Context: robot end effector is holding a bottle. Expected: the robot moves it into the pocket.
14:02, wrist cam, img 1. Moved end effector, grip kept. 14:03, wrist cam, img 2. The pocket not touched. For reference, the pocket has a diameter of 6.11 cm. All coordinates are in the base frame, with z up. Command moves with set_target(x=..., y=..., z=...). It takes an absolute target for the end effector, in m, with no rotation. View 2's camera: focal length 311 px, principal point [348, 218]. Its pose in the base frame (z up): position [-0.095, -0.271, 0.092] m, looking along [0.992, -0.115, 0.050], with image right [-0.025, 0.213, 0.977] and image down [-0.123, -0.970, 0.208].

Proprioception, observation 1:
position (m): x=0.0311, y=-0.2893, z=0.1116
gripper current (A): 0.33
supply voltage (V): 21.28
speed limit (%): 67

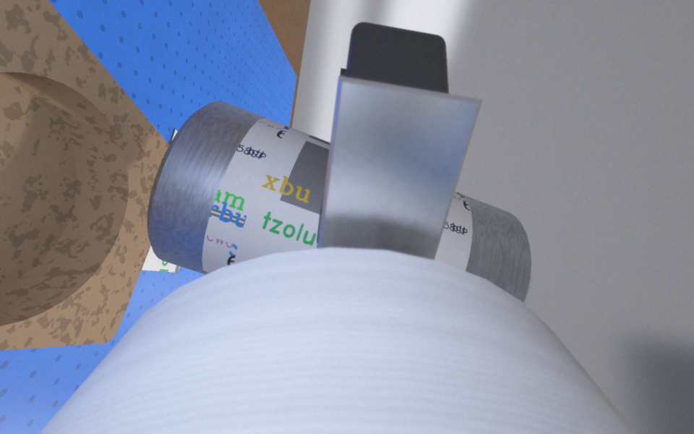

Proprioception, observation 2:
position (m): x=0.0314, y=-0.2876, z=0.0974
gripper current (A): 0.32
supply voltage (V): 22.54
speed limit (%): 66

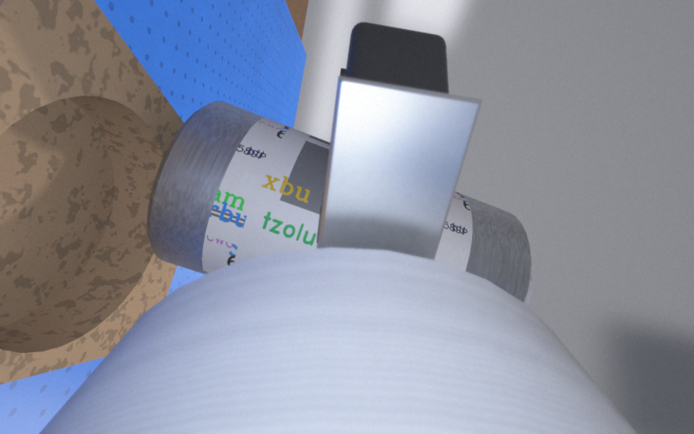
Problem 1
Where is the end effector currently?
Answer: x=0.0314, y=-0.2876, z=0.0974
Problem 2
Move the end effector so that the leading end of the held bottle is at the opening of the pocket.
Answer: set_target(x=-0.0024, y=-0.2998, z=0.0904)
